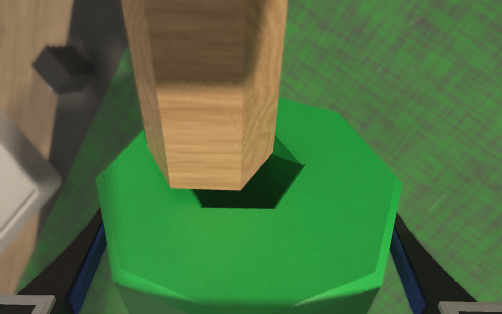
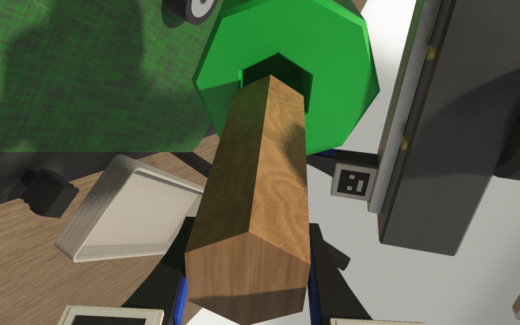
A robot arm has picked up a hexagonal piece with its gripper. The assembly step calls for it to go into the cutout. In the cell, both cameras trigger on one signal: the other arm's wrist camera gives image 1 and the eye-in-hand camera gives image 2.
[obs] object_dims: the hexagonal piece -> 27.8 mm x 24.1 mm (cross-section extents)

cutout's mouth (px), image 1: (239,162)
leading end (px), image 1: (210,150)
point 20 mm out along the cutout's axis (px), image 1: (239,88)
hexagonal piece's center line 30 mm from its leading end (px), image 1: (204,18)
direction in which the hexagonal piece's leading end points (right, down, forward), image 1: [-0.04, 0.74, 0.67]
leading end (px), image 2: (268,111)
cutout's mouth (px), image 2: (274,92)
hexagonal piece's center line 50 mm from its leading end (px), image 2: (257,196)
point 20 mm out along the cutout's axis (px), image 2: (274,119)
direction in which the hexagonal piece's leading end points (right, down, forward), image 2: [0.07, -0.54, 0.84]
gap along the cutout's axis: 1.9 mm
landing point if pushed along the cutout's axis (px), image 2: (268,108)
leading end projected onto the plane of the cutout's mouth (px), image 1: (211,156)
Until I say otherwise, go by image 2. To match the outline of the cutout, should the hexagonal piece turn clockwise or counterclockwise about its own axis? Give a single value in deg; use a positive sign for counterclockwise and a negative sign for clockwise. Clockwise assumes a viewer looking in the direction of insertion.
0
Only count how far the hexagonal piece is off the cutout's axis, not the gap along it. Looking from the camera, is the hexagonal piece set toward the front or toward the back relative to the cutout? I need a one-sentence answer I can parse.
It is set toward the back.
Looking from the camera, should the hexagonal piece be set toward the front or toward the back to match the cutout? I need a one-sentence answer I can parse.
It should be set toward the front.
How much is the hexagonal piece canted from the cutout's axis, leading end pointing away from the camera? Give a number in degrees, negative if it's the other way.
1
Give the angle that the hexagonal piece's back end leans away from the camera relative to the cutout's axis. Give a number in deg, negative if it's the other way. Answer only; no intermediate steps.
-1
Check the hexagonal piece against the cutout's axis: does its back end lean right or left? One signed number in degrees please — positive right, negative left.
-3
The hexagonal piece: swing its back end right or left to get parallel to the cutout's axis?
right
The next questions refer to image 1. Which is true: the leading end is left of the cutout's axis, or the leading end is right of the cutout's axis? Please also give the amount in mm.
left, 6.4 mm
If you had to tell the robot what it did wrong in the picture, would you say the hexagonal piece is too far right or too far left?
I'd say it's too far left.
